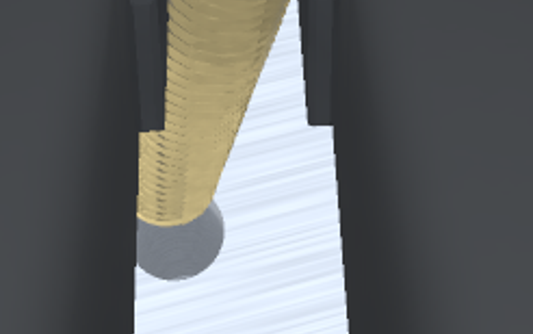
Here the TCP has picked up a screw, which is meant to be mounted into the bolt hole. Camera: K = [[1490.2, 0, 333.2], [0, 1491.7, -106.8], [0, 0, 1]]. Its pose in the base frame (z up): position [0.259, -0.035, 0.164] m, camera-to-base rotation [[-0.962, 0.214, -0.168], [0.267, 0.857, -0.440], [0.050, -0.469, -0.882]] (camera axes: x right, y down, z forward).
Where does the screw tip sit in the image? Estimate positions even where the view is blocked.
x=166, y=178

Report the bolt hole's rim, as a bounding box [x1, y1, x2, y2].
[126, 183, 224, 280]

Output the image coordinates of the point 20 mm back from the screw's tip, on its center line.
x=193, y=85

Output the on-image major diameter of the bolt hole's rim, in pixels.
100

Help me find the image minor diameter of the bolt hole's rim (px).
95

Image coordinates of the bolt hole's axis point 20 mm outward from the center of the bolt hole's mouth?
x=163, y=159

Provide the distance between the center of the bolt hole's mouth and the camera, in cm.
13.4 cm

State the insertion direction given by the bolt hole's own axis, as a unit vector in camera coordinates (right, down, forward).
[-0.05, 0.47, 0.88]

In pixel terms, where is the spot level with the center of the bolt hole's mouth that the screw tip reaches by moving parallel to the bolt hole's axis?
x=175, y=233

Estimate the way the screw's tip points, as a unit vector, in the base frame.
[0.14, -0.02, -0.99]

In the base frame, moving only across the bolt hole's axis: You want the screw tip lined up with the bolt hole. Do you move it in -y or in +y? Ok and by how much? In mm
0 mm

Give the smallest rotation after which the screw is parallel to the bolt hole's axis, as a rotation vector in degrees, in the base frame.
[1, 8, 0]

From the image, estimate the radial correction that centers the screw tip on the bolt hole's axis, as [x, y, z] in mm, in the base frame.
[-0.1, -0.1, 0.0]
